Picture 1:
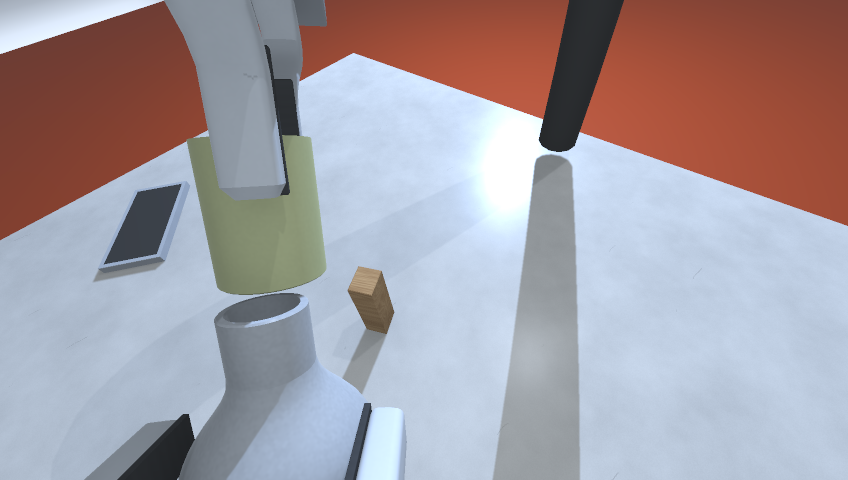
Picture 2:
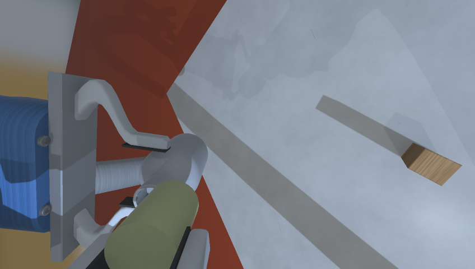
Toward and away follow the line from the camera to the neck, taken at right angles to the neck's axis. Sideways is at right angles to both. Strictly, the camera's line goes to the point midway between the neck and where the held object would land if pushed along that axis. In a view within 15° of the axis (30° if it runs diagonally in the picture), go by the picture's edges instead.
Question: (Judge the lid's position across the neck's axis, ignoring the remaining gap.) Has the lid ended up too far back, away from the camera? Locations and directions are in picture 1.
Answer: Yes

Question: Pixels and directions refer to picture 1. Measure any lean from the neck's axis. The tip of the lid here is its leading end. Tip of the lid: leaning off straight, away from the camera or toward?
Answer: Away

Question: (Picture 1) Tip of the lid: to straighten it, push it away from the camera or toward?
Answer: Toward

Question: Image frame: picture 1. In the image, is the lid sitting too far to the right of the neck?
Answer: Yes

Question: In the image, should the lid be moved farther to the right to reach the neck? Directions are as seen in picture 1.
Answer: No

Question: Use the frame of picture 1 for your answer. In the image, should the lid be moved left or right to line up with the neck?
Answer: Left
